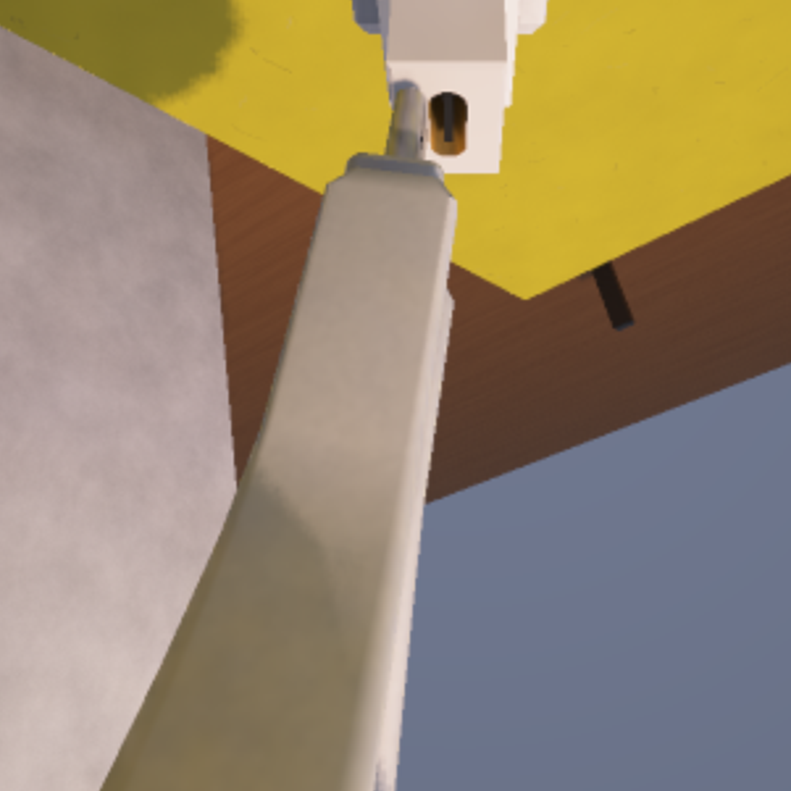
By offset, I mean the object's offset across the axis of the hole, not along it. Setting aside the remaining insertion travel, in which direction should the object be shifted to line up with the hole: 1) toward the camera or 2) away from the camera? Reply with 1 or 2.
2
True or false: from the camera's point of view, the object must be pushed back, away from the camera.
True
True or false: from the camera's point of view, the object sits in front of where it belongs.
True
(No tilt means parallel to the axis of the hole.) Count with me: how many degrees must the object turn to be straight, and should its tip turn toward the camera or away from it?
5 degrees, away from the camera.
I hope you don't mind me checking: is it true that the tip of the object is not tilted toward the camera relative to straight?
No
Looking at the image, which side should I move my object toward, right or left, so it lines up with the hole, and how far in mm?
Right, 3 mm
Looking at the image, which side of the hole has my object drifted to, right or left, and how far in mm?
Left, 3 mm
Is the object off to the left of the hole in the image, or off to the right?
It's off to the left.
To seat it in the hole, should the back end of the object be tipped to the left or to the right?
right
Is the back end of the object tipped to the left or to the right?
left
